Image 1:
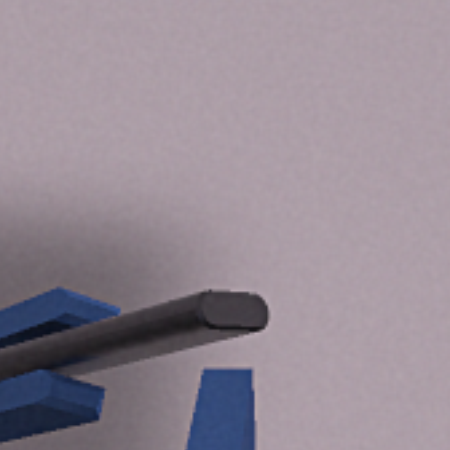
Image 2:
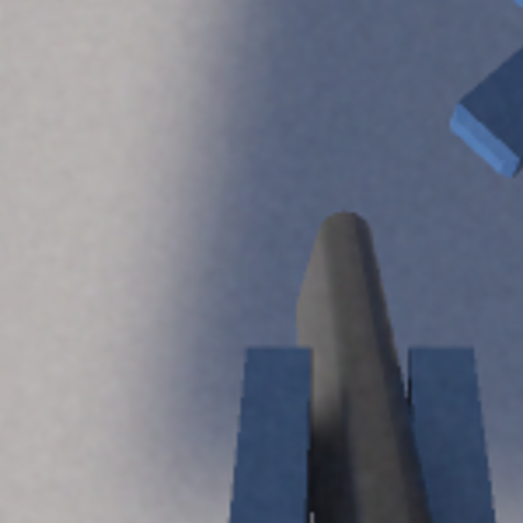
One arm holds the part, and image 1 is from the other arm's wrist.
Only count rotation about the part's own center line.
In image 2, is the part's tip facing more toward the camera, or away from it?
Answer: Away

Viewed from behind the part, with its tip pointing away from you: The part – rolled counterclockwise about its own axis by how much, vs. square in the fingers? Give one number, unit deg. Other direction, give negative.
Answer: -16

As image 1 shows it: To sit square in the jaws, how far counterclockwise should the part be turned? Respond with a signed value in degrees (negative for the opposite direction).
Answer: -16

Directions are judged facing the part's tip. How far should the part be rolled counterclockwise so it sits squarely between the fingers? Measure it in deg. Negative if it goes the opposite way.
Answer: -16
